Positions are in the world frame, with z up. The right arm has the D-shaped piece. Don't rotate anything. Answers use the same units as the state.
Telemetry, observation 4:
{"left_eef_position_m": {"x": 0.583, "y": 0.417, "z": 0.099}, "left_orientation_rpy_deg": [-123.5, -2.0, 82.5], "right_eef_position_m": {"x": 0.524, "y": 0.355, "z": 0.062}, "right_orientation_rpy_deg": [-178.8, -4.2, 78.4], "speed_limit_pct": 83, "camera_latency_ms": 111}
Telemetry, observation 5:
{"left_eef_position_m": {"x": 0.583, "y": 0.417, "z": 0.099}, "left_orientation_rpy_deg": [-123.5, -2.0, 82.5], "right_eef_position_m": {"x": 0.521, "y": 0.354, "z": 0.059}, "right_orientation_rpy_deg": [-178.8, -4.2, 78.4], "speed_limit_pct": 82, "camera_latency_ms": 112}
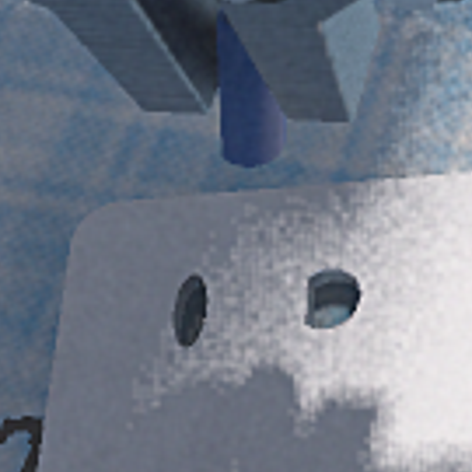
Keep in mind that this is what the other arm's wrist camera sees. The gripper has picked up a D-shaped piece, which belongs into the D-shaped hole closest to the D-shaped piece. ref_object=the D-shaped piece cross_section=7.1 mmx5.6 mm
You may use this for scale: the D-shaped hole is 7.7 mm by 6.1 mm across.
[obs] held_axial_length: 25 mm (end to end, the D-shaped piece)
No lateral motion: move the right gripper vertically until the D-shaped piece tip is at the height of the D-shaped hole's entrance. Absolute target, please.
{"x": 0.521, "y": 0.354, "z": 0.021}
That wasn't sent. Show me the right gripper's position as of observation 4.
{"x": 0.524, "y": 0.355, "z": 0.062}
